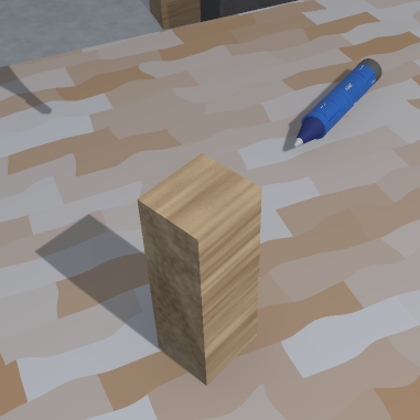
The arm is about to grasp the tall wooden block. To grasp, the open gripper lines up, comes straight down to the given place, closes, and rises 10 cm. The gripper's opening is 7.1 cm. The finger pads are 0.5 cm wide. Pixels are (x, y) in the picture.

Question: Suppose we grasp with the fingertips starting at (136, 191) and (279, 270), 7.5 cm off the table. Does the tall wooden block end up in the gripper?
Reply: Yes.
